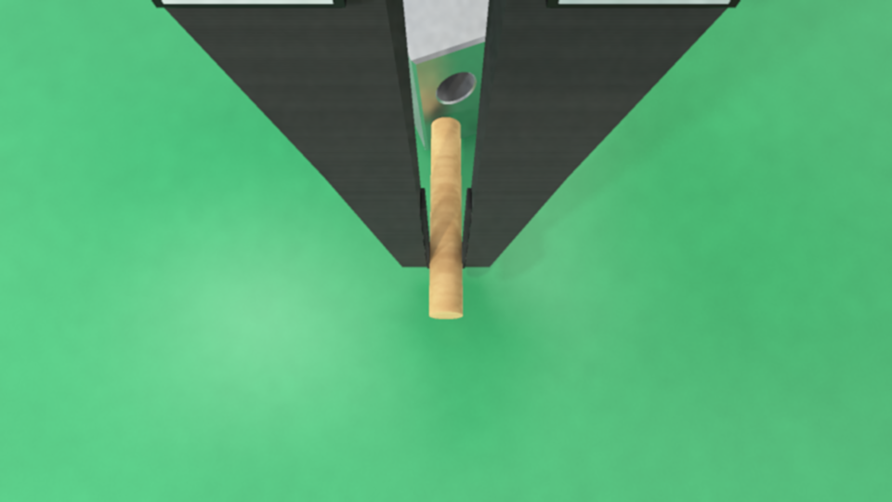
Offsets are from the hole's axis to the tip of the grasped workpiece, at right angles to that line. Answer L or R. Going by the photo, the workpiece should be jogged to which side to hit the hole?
R
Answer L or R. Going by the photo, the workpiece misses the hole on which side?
L
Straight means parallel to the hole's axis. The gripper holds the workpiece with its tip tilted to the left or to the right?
The tip is tilted to the right.
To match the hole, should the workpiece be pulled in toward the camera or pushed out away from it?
Pulled in
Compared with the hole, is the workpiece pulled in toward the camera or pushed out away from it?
Pushed out
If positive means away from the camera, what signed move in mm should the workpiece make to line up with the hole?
-11 mm
